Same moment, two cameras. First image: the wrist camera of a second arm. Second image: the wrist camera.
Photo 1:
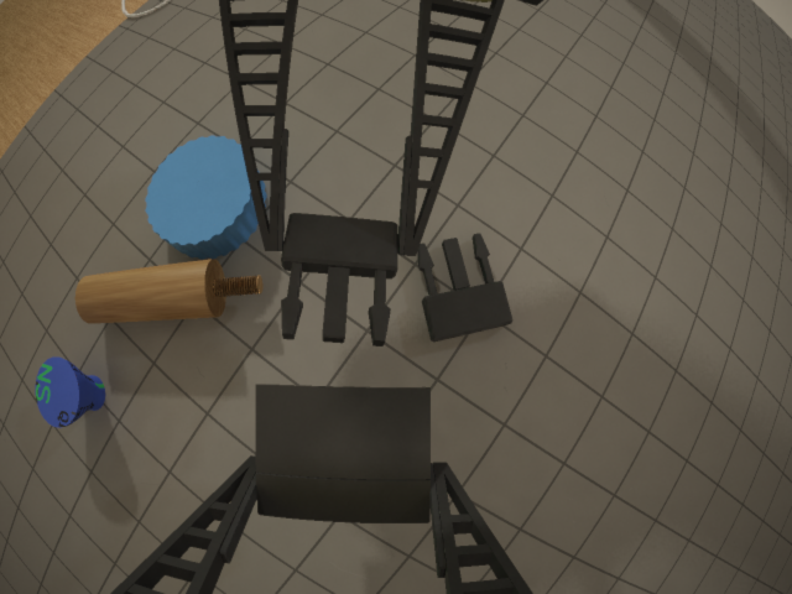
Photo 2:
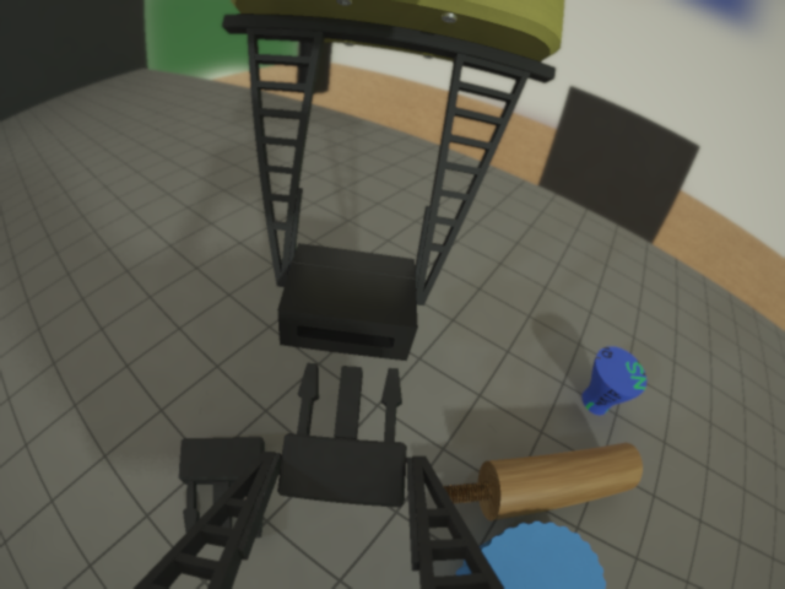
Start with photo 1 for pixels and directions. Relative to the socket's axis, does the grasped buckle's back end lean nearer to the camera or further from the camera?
Further

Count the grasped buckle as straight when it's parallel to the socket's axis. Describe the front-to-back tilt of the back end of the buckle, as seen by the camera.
Leaning away from the camera

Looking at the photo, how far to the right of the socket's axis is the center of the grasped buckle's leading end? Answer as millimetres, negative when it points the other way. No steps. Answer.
-3.5

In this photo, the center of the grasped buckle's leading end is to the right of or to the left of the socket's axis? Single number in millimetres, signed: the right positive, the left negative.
-3.5

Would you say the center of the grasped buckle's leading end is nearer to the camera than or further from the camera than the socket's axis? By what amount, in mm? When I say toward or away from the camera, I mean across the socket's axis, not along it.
0.4 mm nearer

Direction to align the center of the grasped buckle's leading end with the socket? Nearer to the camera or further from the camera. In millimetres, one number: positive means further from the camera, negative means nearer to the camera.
+0.4

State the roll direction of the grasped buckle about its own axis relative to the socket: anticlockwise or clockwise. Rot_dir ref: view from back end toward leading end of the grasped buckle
Anticlockwise
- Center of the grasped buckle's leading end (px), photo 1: (333, 340)
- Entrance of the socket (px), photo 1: (345, 386)
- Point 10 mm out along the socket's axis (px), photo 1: (345, 351)
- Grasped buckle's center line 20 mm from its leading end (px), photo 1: (338, 279)
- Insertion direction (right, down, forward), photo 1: [0.00, 0.98, -0.22]
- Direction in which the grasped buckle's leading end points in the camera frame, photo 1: [0.00, 0.88, -0.47]
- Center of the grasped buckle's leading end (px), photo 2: (352, 368)
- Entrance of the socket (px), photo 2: (345, 337)
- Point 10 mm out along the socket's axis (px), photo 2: (342, 360)
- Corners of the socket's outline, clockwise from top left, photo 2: (296, 325), (395, 337), (392, 348), (296, 336)
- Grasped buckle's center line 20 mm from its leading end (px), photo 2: (346, 429)
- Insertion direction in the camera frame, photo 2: [0.01, -0.69, 0.73]
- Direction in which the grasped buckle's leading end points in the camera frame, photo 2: [0.05, -0.85, 0.52]
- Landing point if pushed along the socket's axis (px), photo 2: (355, 336)
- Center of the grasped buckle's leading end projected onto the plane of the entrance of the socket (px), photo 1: (332, 386)
